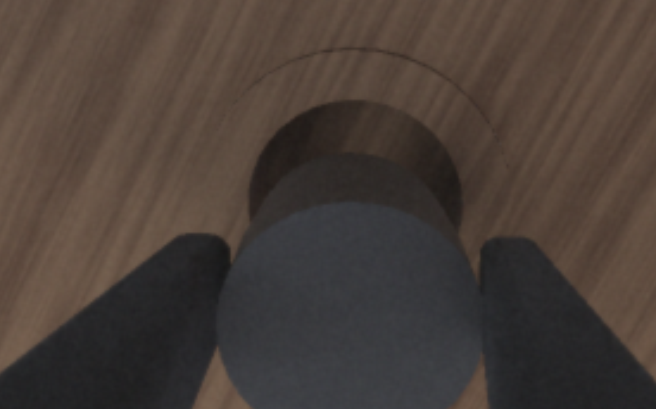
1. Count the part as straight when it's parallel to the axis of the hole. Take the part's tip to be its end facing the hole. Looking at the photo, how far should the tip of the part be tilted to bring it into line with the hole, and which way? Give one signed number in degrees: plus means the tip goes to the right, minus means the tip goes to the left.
4°

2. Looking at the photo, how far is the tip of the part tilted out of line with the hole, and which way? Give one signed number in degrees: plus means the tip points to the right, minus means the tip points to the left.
-4°

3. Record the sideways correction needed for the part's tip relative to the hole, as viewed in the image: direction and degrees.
Right, 4°

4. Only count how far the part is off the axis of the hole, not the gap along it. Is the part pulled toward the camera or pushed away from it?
pushed

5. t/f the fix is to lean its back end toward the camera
true
